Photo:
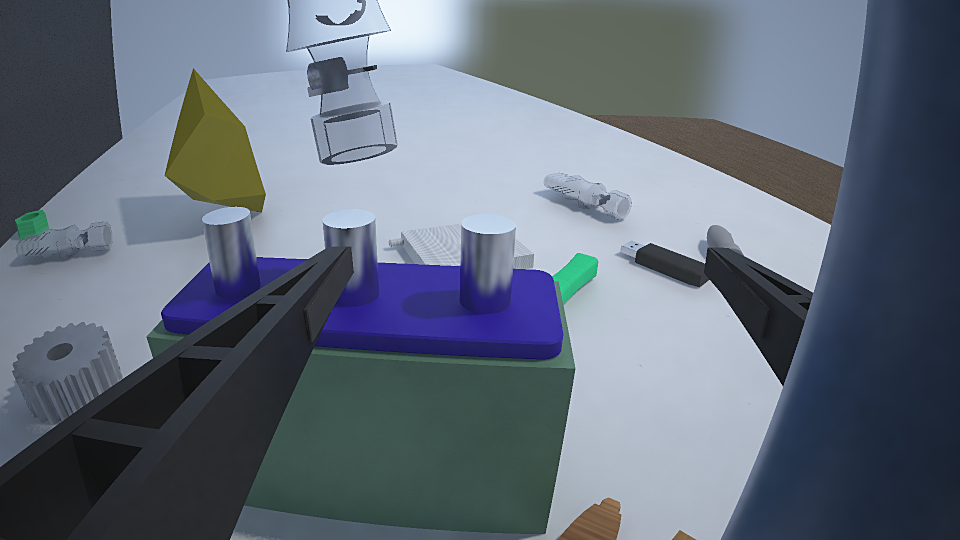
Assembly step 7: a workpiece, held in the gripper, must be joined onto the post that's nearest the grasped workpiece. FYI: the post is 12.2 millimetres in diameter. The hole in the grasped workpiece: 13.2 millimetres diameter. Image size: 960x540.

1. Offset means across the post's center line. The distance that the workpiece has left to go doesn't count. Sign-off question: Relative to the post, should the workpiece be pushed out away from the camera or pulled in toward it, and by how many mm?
In toward the camera, 6.3 mm

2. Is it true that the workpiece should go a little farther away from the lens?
No

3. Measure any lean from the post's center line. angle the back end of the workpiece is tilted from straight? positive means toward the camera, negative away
-4°

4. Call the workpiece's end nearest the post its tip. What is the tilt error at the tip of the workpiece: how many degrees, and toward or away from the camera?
4° toward the camera

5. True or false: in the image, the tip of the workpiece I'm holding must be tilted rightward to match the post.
False

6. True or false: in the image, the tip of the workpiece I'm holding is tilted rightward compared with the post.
True

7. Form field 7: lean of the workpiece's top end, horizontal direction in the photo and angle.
Left, 9°

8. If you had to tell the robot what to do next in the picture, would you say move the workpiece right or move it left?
I'd say move it left.
